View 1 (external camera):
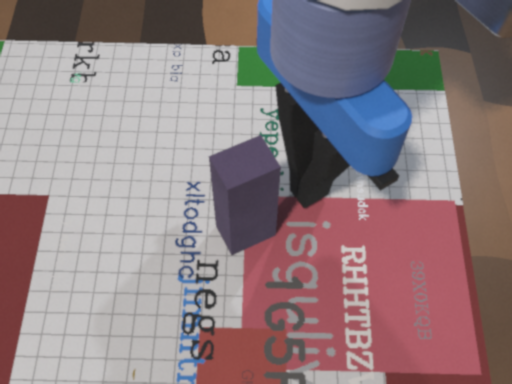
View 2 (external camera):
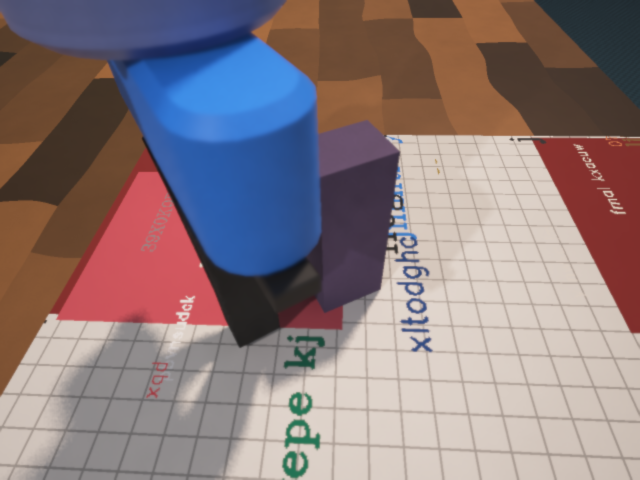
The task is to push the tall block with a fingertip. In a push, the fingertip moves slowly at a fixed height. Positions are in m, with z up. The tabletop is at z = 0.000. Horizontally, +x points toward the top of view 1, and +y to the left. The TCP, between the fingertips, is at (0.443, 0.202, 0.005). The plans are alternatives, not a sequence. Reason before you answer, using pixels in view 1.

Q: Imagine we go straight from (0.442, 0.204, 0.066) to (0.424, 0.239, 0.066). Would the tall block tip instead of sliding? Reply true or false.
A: Center of mass: (245, 199)
Path: (312, 138) to (250, 165)
The push is 0.066 m up, and the edge of the base is 0.016 m past the center of mass.
Tipping takes table friction over about 0.2, and most tables have more.
Answer: true

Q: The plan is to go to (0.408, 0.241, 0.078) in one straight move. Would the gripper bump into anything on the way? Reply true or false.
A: Path of the gripper's tip: (308, 191) to (246, 180)
Height above the table: 0.005 m to 0.078 m
After 0.037 m, a finger hits the tall block at (260, 134).
Answer: true
